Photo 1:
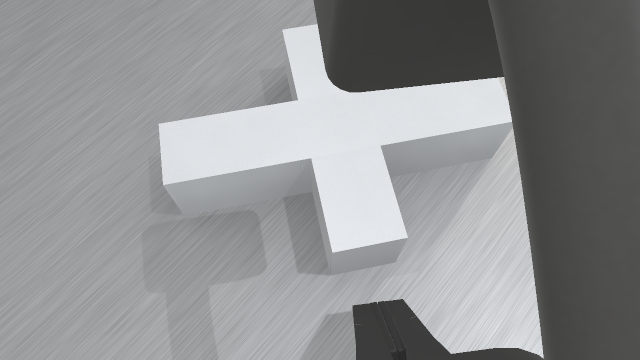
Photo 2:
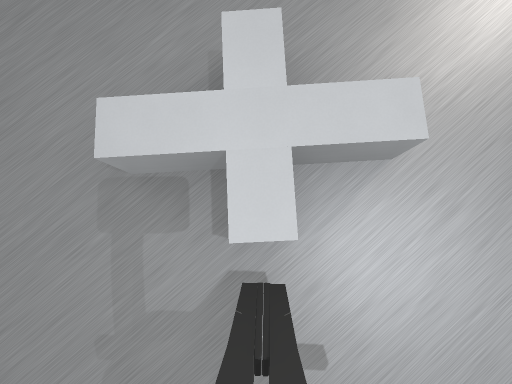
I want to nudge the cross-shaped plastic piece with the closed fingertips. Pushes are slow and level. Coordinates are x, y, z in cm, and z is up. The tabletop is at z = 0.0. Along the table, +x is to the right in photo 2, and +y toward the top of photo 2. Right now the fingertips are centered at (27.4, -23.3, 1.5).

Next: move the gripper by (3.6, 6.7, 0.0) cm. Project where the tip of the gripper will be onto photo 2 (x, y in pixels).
(343, 136)

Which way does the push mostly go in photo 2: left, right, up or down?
up

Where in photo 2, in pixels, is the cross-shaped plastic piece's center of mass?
(257, 131)

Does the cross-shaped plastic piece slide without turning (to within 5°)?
No

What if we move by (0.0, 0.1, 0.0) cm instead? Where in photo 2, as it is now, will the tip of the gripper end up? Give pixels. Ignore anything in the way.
(263, 289)

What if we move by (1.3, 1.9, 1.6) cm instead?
(300, 246)

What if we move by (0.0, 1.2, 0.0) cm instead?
(263, 262)
